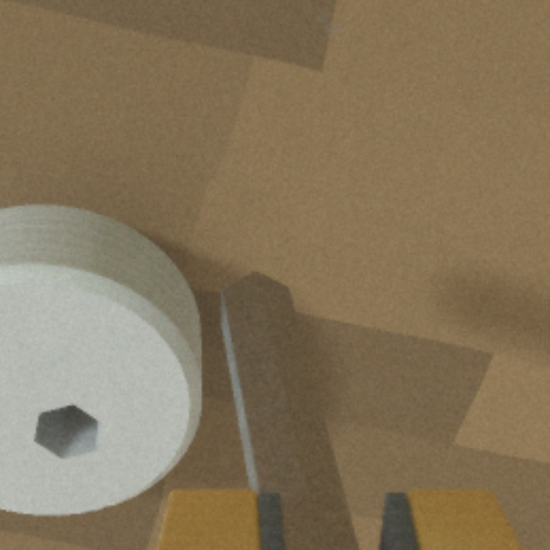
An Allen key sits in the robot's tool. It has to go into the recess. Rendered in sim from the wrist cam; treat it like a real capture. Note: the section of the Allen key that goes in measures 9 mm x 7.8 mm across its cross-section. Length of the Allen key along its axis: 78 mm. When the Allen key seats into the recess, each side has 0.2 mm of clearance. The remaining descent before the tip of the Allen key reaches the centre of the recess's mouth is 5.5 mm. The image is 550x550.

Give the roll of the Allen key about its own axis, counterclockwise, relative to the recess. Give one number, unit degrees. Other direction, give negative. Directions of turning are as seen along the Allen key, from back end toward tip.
11

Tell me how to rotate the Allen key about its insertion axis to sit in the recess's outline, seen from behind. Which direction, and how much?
Clockwise, 11 degrees

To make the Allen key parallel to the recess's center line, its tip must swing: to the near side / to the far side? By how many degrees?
near side, 8°

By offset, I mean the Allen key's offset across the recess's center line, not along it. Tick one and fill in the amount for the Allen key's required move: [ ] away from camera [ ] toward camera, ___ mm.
Away from camera, 25 mm

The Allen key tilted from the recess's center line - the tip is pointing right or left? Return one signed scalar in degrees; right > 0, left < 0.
-3

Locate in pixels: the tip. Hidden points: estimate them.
(254, 303)

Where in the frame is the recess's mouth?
(67, 432)

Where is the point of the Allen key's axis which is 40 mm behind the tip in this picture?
(297, 499)

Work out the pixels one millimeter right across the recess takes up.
7.6

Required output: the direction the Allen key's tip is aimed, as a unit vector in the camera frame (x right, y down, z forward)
[-0.05, -0.53, 0.84]

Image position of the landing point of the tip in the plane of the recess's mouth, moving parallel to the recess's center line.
(252, 277)

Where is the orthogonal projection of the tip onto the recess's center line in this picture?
(65, 460)
